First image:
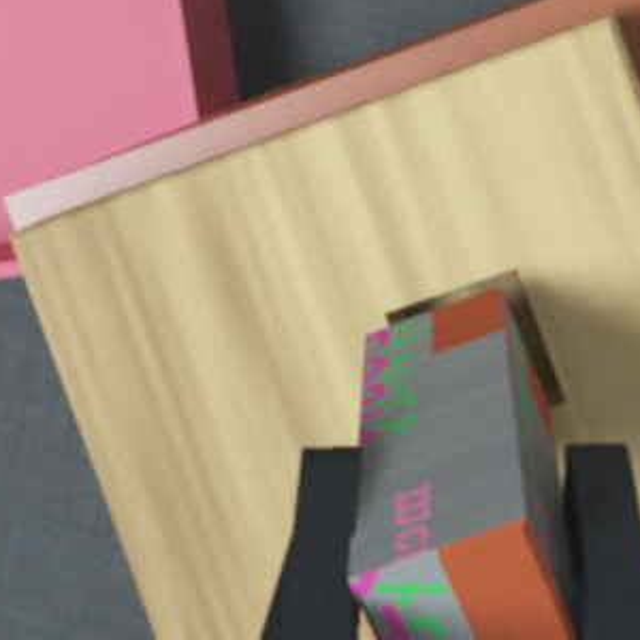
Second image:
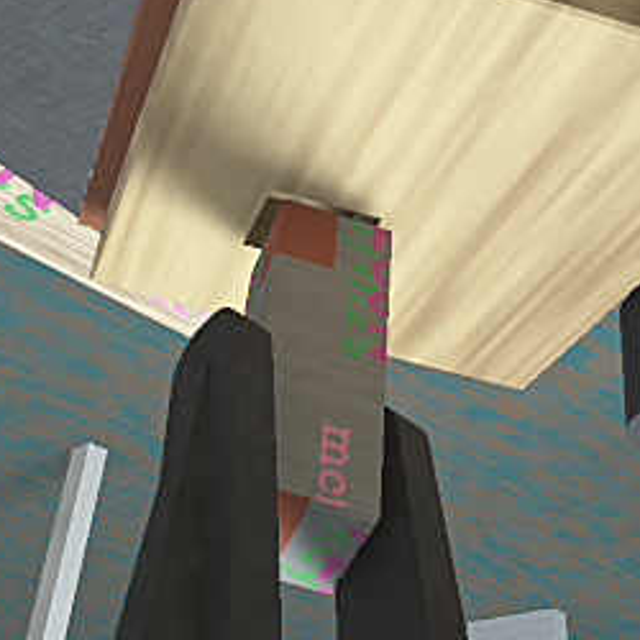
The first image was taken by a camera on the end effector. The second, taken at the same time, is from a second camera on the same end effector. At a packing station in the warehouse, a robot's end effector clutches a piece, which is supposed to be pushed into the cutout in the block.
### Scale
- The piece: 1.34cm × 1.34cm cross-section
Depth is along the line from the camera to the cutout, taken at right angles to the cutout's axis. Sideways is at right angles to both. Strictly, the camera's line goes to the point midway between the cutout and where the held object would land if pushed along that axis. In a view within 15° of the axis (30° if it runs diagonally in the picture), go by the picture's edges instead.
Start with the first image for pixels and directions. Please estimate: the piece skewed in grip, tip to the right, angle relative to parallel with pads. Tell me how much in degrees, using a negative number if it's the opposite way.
0

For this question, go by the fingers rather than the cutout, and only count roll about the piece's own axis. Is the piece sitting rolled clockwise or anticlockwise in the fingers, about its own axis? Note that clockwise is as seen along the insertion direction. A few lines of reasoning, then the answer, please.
Across its tip, its midline runs from [397, 390] to [518, 346]
Square in the fingers, that would run from [392, 369] to [522, 367]
So it's rolled about 21° anticlockwise
Final answer: anticlockwise

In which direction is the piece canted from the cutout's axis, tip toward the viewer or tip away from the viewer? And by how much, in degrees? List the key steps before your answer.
Tip at [457, 368]
30 mm back along its center line: [467, 555]
If it were straight, that would be at [412, 473]
The difference has a component of 56.4 px away from the viewer
At about 12.75 px/mm, that's 56.4 / 12.75 = 4.4 mm
Its rear end leans asin(4.4 / 30) = 8° that way, so its tip points toward the viewer
Final answer: toward, 8°

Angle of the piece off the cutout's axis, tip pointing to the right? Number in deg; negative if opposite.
-12

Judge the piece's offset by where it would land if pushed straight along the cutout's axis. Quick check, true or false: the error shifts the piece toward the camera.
False

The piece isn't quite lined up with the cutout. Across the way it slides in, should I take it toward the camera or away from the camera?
toward

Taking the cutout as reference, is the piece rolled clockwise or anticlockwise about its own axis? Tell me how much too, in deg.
0°
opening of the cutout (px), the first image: [474, 357]
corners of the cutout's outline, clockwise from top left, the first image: [383, 313], [516, 267], [566, 402], [432, 446]
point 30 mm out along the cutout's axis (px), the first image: [433, 458]
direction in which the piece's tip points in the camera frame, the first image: [-0.02, -0.25, 0.97]
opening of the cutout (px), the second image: [310, 232]
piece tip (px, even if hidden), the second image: [320, 249]
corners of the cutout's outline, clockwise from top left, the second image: [272, 189], [382, 219], [346, 271], [242, 244]
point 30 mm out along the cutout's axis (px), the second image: [278, 476]
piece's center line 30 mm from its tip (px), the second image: [296, 461]
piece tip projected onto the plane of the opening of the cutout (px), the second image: [322, 235]
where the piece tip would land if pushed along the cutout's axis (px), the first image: [460, 362]

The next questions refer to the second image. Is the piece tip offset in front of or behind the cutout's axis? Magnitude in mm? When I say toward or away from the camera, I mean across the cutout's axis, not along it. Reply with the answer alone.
behind, 0.3 mm
